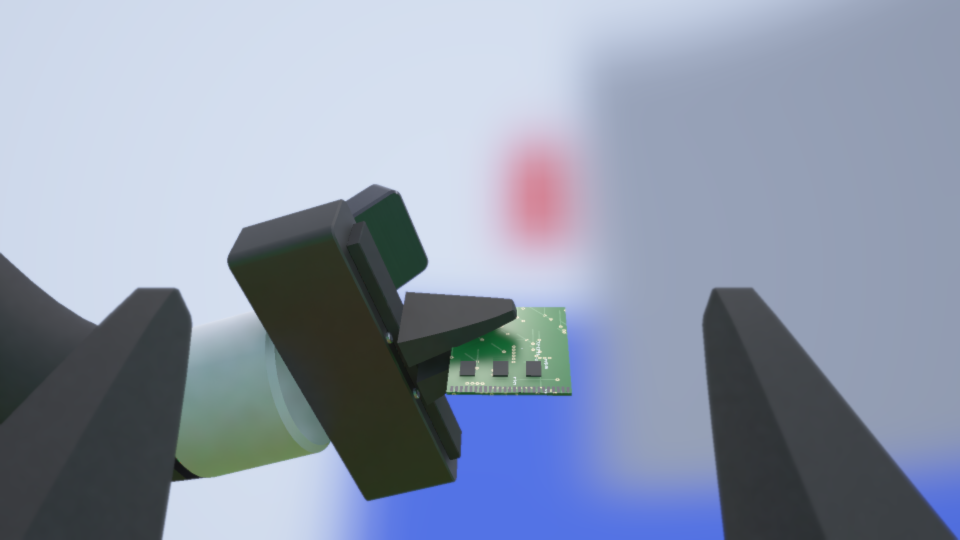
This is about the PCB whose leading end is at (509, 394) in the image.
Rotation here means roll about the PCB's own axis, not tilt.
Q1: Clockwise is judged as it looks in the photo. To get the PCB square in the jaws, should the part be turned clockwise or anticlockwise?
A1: anticlockwise
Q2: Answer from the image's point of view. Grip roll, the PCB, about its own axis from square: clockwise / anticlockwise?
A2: clockwise
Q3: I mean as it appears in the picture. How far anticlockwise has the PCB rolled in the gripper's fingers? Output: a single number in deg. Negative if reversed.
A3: -17
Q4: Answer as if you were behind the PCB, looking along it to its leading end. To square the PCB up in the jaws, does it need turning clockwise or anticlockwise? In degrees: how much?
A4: 17° clockwise
